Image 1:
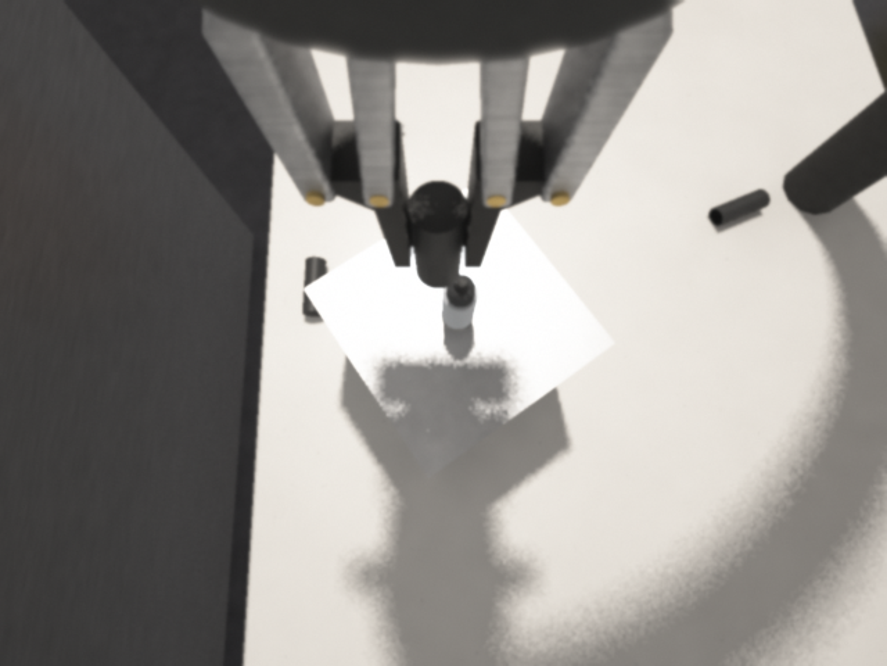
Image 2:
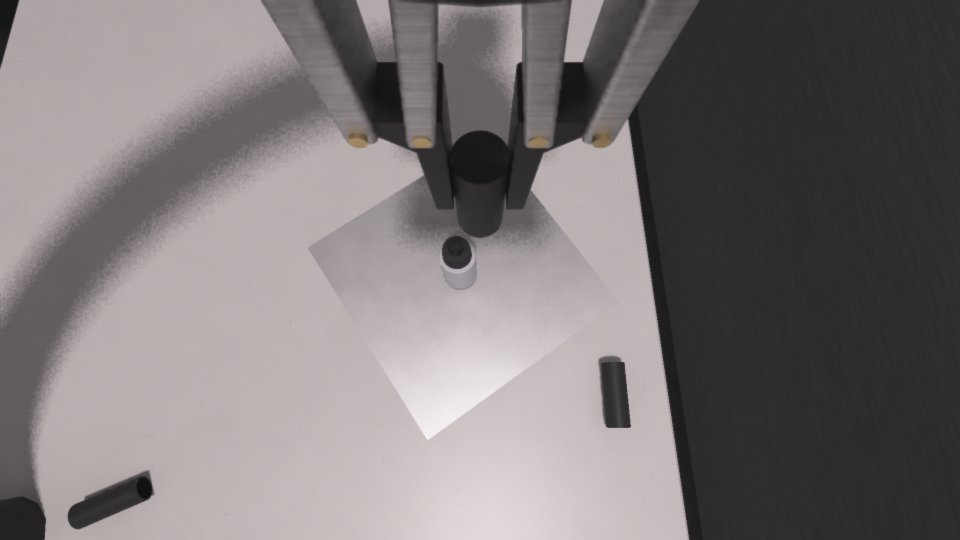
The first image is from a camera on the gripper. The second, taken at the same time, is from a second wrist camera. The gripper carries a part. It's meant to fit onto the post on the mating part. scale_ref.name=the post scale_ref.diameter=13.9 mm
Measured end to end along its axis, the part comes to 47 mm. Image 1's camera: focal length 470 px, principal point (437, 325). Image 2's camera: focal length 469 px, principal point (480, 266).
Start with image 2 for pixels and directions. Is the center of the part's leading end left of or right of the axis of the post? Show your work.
Lower end at (480, 216), post at (455, 245)
Gap along the axis ≈ 24.2 mm
Pushed straight on, it lands at (480, 237)
Its miss has a component of 25.5 px right
Scale that way ≈ 2.28 px/mm
Offset = 25.5 / 2.28 = 11.2 mm
So: right

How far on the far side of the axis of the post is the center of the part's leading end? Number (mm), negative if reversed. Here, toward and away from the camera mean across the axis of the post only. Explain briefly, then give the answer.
Image 2: lower end at (480, 216), post at (455, 245)
Image 1: lower end at (437, 268), post at (462, 282)
Let g be the gap along the axis, d the offset away from image 2's camera, and s the offset to the right in image 2
s ≈ 11.2 mm
In image 2 it looks 9.2 mm out along the axis: 0.32 g + 0.94 d - 0.08 s = 9.2
In image 1 it looks 3.9 mm out along the axis: 0.36 g - 0.9 d - 0.23 s = 3.9
Solving: g = 24.2 mm, d = 2.5 mm
So: 2.5

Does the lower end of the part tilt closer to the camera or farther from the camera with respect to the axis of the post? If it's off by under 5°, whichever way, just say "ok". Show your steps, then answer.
If it were straight, the part would be seen about 22° from end-on
It's seen about 22° from end-on
Its top leans 22 - 22 = 0°
So: ok
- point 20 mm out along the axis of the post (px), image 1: (465, 264)
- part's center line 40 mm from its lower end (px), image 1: (437, 217)
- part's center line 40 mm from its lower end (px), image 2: (480, 168)
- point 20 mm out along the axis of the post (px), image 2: (452, 229)
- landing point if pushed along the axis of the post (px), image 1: (437, 289)

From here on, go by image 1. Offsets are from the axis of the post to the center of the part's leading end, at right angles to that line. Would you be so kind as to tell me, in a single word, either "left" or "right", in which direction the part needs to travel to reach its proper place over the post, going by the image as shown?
right

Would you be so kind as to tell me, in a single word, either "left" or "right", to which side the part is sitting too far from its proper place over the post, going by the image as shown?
left
